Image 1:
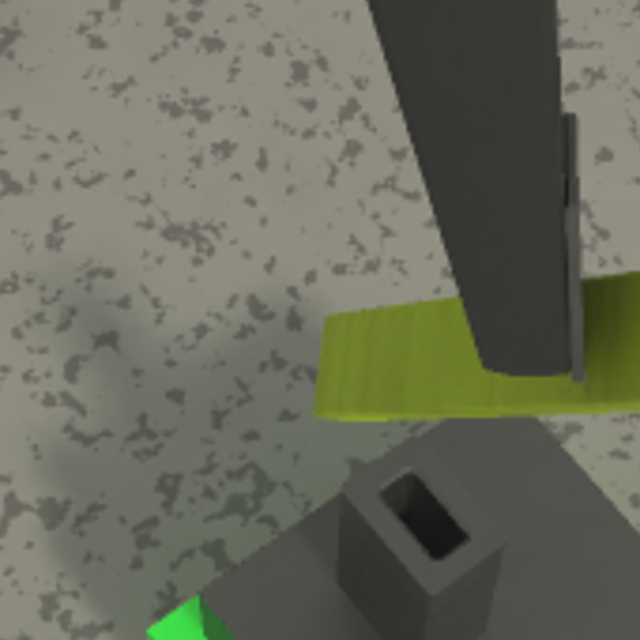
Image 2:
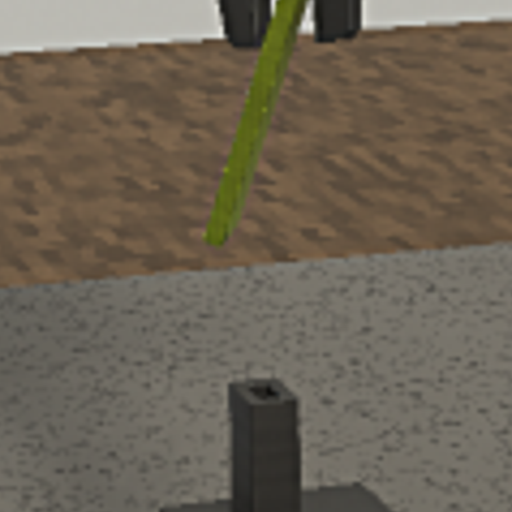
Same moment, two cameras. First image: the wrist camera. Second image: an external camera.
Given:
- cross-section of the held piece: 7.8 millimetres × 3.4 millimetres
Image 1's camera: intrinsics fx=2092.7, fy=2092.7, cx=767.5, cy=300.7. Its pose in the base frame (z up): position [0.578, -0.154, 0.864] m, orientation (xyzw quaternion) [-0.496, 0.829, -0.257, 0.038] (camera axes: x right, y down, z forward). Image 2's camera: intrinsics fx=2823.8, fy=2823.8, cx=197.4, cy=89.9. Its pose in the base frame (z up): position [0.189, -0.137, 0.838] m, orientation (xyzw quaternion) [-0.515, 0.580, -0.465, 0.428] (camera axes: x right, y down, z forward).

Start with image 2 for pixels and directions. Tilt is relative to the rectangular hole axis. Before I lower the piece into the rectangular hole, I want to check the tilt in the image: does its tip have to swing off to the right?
Yes

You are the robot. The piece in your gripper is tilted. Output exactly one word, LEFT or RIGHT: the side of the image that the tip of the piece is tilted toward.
LEFT

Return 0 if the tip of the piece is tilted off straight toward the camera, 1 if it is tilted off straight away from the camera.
1

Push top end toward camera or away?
away

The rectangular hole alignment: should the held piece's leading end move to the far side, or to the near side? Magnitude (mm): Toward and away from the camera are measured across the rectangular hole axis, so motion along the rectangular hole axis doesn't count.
3.6 mm to the near side

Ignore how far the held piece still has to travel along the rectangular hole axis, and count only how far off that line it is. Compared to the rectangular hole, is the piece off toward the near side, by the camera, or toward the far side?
Toward the far side, 3.6 mm.

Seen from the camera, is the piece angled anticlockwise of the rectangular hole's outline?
No

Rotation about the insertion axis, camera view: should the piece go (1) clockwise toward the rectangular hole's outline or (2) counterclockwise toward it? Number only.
2

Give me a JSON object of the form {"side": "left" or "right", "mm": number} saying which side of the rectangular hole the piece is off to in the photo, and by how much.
{"side": "left", "mm": 6.8}

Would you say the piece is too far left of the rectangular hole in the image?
Yes
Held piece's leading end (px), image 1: (338, 368)
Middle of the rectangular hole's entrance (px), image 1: (423, 513)
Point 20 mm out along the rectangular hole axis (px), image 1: (436, 416)
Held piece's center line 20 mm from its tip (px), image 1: (457, 357)
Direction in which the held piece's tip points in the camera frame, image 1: [-0.57, 0.06, 0.82]
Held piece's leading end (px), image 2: (220, 232)
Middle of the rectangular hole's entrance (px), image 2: (263, 390)
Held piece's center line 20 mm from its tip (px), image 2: (247, 144)
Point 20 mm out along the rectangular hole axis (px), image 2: (262, 274)
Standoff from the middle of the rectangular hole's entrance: 26.3 mm
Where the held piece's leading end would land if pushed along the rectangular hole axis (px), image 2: (223, 384)
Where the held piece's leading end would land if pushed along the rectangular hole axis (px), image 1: (334, 502)
